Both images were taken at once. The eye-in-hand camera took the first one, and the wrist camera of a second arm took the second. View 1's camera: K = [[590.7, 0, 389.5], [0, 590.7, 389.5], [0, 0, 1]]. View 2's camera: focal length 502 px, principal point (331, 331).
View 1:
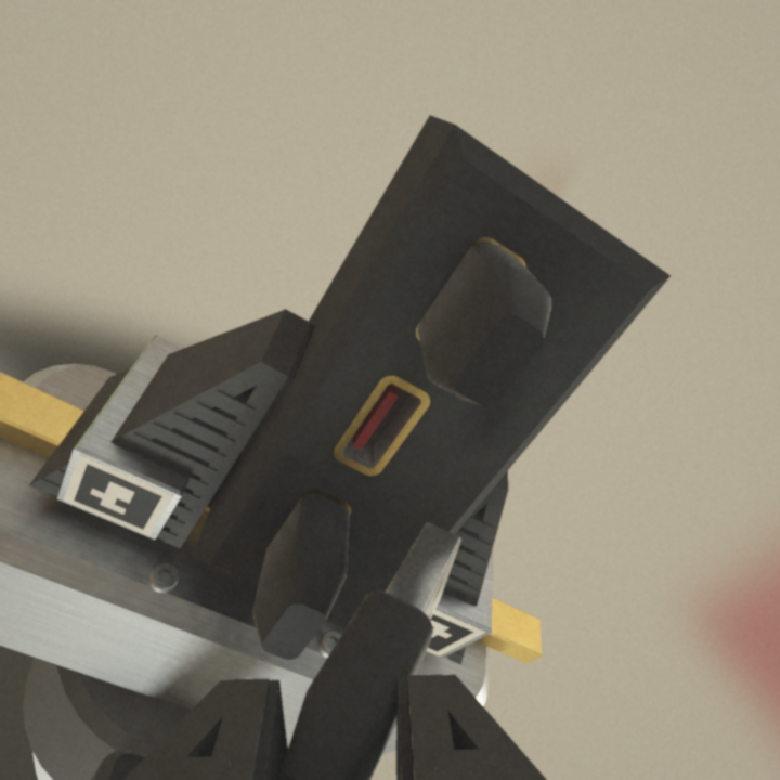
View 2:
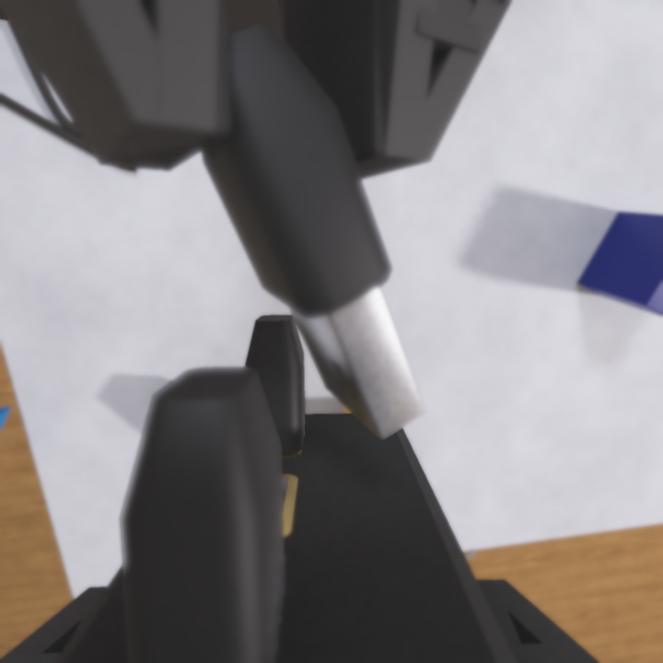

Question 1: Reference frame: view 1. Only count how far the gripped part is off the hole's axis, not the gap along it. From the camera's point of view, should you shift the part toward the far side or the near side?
The near side
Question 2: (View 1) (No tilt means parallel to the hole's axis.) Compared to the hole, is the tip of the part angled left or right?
Right.
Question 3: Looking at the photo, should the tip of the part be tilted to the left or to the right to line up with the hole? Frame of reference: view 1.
To the left.
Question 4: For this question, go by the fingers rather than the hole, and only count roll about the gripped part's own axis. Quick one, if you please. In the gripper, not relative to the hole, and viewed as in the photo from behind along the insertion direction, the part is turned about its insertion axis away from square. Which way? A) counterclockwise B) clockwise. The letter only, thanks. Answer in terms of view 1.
B
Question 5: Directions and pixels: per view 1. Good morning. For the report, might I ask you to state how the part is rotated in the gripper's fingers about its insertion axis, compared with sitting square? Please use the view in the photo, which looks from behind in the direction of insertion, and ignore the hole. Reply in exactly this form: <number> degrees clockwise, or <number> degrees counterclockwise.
11 degrees clockwise
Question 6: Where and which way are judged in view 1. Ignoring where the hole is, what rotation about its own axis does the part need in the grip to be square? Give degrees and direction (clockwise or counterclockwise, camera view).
11° counterclockwise
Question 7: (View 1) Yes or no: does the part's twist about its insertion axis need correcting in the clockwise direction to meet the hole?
Yes
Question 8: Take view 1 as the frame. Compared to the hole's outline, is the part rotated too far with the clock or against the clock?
against
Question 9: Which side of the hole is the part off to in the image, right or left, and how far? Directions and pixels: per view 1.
Right, 5.1 mm
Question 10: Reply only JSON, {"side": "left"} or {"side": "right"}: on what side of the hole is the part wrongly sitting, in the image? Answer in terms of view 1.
{"side": "right"}
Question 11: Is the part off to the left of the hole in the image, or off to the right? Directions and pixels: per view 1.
It's off to the right.
